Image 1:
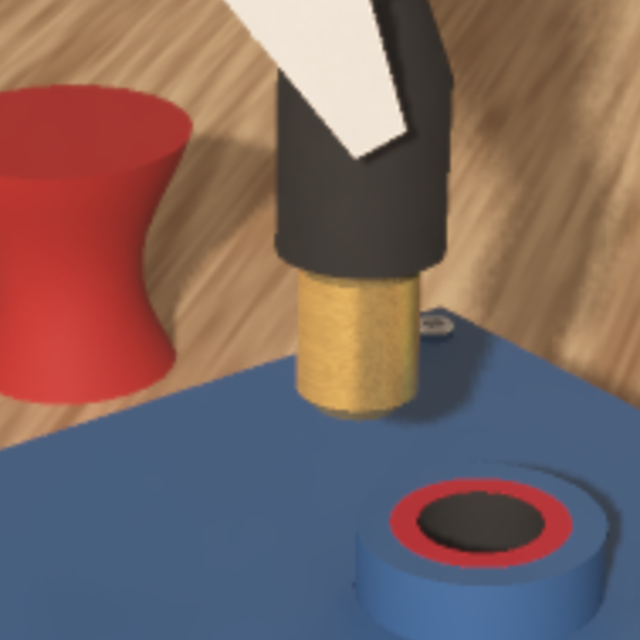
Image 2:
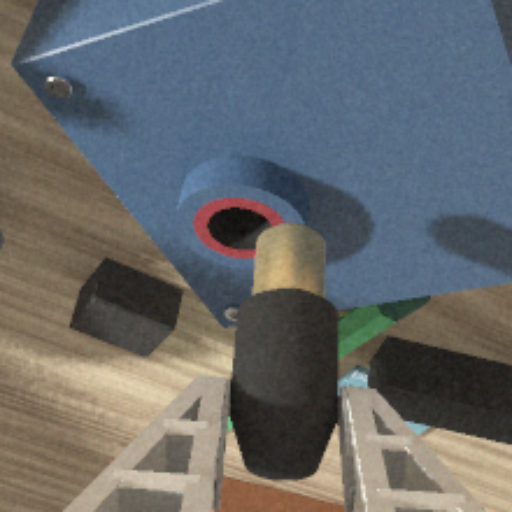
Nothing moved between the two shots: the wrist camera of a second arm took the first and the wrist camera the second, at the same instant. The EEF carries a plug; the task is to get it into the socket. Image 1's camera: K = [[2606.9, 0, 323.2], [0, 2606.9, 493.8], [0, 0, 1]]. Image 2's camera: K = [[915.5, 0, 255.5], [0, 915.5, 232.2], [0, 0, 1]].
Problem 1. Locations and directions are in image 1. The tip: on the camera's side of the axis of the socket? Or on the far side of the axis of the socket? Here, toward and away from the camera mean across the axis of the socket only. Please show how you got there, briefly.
Image 1: tip at (356, 404), socket at (480, 522)
Image 2: tip at (291, 237), socket at (240, 229)
Let g be the gap along the axis, d the offset away from image 1's camera, and s the offset to the right in image 1
s ≈ -10.7 mm
In image 1 it looks 9.9 mm out along the axis: 0.87 g + 0.49 d + 0.01 s = 9.9
In image 2 it looks 7.7 mm across the axis (right is positive): 0.99 d - 0.12 s = 7.7
Solving: g = 7.9 mm, d = 6.5 mm
So: Far side

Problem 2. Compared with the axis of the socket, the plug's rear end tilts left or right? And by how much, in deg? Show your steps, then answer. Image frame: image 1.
Tip at (356, 404)
20 mm back along its center line: (362, 180)
If it were straight, that would be at (356, 186)
The difference has a component of 5.8 px right
At about 12.13 px/mm, that's 5.8 / 12.13 = 0.5 mm
Its rear end leans asin(0.5 / 20) = 1° that way, so its tip points left
So: 1° right

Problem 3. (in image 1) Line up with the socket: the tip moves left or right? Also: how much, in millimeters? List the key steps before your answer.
Tip at (356, 404), socket at (480, 522)
Gap along the axis ≈ 7.9 mm
Pushed straight in, it lands at (356, 484)
Its miss has a component of 124.4 px left
Scale that way ≈ 11.62 px/mm
Offset = 124.4 / 11.62 = 10.7 mm
So: 10.7 mm right

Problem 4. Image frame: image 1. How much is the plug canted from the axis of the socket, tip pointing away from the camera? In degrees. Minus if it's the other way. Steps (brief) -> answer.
If it were straight, the plug would be seen about 63° from end-on
It's seen about 67° from end-on
Its rear end leans 67 - 63 = 4° away from the camera, so its tip points towards the camera
So: -4

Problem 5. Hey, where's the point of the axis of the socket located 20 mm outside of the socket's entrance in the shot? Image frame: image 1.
(486, 307)

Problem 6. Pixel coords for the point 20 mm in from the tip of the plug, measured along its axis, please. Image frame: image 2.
(286, 354)

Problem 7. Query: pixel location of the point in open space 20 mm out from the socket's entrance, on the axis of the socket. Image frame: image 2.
(223, 331)

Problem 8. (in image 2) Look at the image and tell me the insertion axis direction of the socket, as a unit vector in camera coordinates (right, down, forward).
[0.12, -0.77, 0.63]

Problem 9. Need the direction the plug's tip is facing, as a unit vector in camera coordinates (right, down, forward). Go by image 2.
[0.06, -0.80, 0.60]

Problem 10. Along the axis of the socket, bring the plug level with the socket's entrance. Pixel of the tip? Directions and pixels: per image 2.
(296, 198)

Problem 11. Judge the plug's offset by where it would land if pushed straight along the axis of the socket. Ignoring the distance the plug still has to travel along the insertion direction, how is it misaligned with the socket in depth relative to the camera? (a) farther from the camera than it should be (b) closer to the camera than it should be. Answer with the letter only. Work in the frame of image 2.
b

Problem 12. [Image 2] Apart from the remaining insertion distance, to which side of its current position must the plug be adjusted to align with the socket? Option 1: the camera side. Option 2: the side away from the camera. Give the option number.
2
